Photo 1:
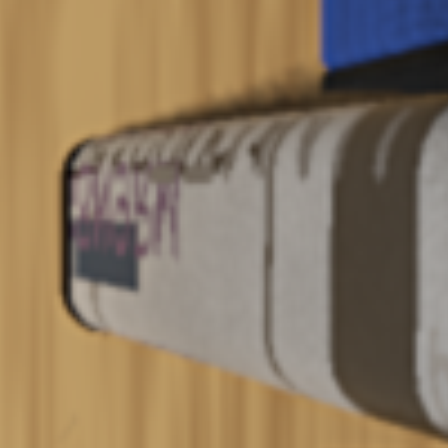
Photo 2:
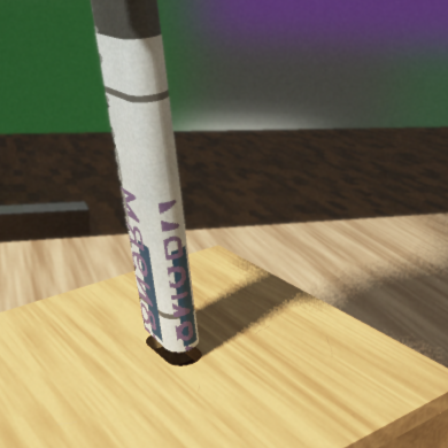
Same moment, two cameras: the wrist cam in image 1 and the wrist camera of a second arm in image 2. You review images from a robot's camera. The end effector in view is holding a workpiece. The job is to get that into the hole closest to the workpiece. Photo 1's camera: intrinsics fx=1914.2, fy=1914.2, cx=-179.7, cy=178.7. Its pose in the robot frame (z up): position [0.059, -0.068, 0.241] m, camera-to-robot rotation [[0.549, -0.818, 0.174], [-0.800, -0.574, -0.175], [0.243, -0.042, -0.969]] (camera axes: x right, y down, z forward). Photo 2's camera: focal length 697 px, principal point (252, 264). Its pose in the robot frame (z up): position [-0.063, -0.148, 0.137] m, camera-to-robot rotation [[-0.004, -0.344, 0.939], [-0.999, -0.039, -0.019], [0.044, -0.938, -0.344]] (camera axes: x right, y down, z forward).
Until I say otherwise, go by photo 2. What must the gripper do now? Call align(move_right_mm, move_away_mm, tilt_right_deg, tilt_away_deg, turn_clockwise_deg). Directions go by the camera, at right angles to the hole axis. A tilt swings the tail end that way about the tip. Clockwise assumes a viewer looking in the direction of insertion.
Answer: align(0.2, 0.0, 1, 3, -1)

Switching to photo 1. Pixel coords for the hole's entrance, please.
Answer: (104, 233)

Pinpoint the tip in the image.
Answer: (112, 232)

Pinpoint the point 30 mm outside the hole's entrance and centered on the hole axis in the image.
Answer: (193, 228)

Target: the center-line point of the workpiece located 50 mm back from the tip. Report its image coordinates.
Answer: (262, 247)

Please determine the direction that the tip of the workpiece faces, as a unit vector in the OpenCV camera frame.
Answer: [-0.08, 0.00, 1.00]

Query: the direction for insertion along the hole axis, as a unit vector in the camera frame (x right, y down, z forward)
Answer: [-0.12, 0.04, 0.99]

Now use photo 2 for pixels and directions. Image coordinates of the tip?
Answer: (171, 336)

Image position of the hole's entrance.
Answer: (173, 347)

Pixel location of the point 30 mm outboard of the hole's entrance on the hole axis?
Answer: (160, 245)

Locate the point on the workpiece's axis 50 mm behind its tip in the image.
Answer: (145, 157)

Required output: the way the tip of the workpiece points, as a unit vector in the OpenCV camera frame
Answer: [0.07, 0.89, 0.46]

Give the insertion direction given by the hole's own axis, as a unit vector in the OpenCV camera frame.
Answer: [0.06, 0.91, 0.41]

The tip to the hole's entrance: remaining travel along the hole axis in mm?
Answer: 3.6 mm

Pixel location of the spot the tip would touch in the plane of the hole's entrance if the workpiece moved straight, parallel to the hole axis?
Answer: (172, 347)

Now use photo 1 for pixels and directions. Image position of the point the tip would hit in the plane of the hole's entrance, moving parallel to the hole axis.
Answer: (103, 233)

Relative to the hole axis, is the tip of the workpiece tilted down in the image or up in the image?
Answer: up

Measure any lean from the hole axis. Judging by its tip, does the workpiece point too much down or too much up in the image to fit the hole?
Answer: up
